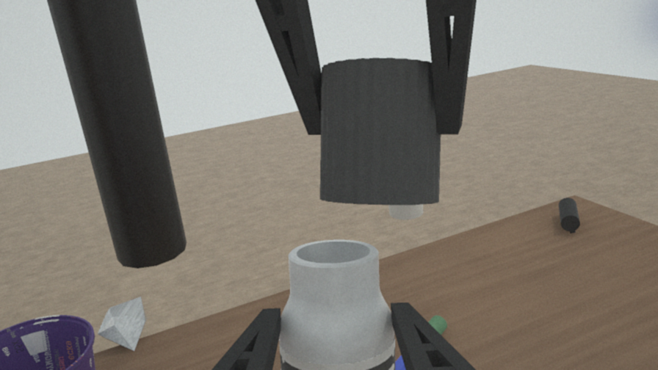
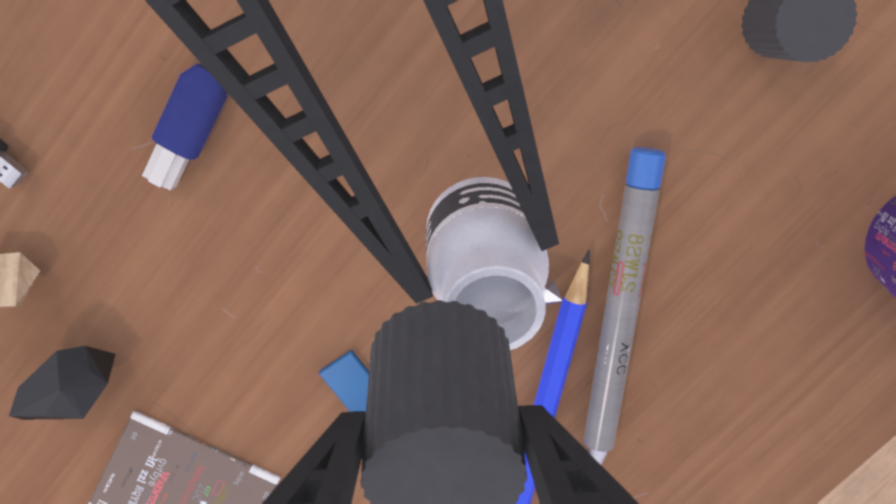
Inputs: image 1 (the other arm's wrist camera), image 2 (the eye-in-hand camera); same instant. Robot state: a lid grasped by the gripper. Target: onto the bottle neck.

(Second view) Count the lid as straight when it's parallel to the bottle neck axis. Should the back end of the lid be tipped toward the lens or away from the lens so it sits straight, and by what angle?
Toward the lens, 8°
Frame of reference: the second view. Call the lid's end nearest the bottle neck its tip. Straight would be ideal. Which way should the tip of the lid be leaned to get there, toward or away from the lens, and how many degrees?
Away from the lens, 8°
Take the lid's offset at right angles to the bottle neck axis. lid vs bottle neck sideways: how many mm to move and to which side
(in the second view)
12 mm, right
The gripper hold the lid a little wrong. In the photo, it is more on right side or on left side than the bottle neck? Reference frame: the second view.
Left side
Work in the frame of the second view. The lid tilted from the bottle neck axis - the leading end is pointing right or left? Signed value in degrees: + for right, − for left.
+1
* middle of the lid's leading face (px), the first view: [378, 200]
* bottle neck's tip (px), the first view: [333, 251]
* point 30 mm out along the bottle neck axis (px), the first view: [328, 128]
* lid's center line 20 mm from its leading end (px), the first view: [380, 113]
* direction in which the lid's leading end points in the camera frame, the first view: [-0.02, 1.00, 0.05]
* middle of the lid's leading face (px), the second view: [440, 353]
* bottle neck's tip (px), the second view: [494, 312]
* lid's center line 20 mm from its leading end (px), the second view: [442, 433]
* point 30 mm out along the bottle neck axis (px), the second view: [508, 403]
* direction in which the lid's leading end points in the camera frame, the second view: [-0.04, -0.59, 0.81]
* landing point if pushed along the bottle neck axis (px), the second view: [439, 316]
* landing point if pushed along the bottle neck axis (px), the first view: [380, 254]
